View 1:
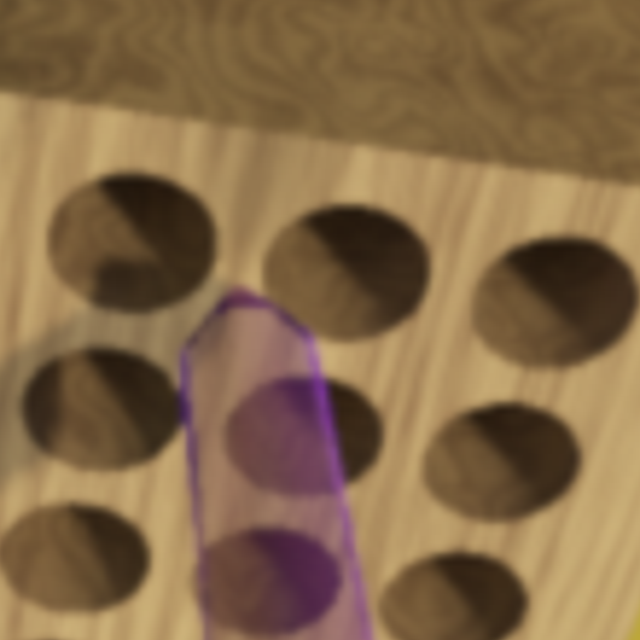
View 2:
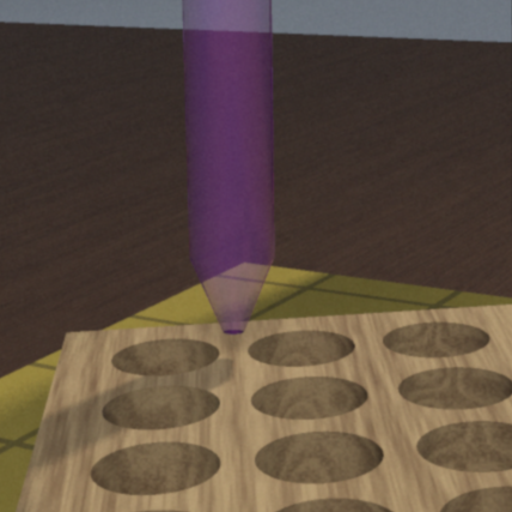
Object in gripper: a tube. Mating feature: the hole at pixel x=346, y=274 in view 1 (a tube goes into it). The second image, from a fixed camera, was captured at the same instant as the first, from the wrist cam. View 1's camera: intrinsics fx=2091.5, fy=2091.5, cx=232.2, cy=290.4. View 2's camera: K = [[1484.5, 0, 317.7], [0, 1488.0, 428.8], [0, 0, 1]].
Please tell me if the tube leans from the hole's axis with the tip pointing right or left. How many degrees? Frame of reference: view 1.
4 deg left

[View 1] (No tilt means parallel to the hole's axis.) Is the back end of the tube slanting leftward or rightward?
It slants rightward.

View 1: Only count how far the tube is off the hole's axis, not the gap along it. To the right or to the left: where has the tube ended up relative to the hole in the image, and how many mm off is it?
To the left, 10 mm

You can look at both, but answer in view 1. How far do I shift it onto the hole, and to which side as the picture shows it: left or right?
10 mm to the right

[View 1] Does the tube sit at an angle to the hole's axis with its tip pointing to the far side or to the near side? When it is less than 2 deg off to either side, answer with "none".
far side

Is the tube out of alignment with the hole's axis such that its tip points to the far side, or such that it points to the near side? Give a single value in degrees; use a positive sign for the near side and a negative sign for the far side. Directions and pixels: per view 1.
-4
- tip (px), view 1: [239, 299]
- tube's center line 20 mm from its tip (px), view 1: [257, 422]
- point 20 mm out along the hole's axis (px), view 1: [358, 407]
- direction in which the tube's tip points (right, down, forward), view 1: [-0.07, -0.53, 0.85]
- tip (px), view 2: [233, 331]
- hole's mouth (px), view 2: [301, 347]
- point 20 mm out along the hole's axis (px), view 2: [294, 219]
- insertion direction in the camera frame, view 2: [0.04, 0.92, 0.39]
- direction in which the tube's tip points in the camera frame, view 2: [0.00, 0.95, 0.30]
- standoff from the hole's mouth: 4 mm
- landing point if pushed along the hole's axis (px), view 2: [235, 356]
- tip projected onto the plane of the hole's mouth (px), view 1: [239, 275]

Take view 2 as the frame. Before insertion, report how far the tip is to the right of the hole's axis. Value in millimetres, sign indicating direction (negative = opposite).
-10

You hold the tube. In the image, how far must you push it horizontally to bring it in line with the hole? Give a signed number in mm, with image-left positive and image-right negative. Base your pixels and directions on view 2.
-10 mm
